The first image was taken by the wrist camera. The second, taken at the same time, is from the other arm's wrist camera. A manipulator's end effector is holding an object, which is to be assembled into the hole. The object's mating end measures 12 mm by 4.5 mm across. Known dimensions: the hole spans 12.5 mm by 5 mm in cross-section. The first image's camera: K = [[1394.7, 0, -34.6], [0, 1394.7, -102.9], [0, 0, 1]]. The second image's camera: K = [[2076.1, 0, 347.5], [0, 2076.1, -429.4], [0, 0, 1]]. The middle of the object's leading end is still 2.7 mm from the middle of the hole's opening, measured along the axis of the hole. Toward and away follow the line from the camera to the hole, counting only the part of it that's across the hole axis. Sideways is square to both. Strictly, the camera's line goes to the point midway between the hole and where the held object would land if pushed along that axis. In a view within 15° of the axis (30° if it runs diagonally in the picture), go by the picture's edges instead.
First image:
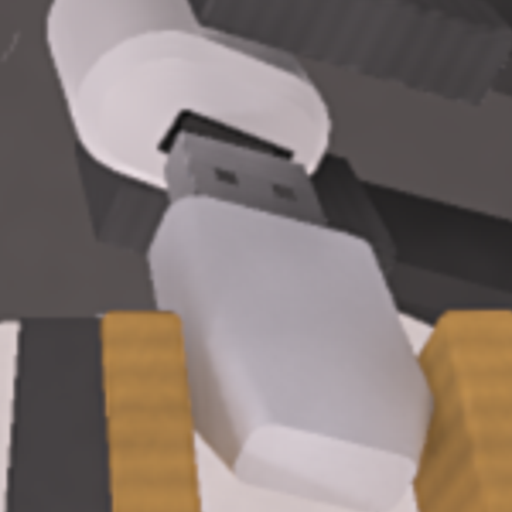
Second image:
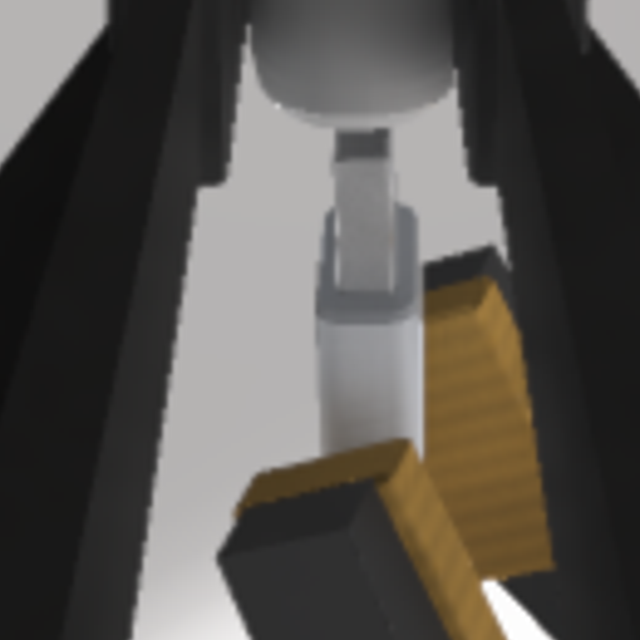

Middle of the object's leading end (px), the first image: [233, 166]
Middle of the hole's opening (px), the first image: [226, 151]
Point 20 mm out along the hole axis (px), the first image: [297, 298]
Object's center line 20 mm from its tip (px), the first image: [279, 319]
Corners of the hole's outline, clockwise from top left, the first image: [182, 106], [297, 152], [268, 193], [154, 149]
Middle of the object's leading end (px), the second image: [363, 121]
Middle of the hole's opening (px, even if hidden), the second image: [364, 89]
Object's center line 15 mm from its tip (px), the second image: [369, 288]
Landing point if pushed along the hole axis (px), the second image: [363, 89]
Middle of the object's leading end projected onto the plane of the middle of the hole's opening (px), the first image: [225, 149]
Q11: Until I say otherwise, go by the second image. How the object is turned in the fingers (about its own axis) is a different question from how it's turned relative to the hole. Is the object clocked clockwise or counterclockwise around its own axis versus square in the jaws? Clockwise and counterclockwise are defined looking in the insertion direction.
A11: Clockwise
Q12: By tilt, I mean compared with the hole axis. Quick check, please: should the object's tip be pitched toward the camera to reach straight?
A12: No
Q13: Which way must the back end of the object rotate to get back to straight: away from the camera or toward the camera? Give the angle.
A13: Toward the camera, 6°
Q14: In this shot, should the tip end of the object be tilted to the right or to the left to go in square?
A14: It should be tilted to the right.
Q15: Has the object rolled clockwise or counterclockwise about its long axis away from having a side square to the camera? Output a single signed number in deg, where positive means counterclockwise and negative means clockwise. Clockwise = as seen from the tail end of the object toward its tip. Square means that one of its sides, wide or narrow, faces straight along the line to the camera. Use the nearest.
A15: 3
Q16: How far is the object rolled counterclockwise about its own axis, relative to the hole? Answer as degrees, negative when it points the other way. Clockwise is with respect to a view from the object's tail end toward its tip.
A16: 10
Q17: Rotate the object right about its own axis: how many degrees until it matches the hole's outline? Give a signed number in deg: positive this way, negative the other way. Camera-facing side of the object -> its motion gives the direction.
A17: 10
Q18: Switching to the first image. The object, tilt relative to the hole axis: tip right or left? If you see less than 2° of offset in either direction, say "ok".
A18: Right
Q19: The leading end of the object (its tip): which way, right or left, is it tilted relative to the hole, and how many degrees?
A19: Right, 5°
